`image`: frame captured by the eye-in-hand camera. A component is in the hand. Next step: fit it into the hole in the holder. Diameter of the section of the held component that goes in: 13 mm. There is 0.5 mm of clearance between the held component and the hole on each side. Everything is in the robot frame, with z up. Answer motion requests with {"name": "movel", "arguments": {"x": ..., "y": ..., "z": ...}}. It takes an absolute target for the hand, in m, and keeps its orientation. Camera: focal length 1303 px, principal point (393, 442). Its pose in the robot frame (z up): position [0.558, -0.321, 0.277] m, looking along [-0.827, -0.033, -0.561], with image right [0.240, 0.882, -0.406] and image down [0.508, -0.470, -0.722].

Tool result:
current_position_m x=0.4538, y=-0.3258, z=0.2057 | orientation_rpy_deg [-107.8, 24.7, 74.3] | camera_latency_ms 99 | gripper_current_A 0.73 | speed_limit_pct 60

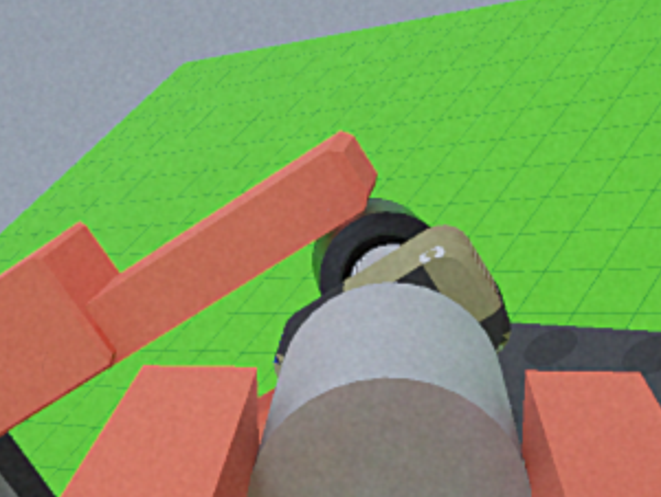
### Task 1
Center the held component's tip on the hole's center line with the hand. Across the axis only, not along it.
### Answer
{"name": "movel", "arguments": {"x": 0.4538, "y": -0.3259, "z": 0.2058}}
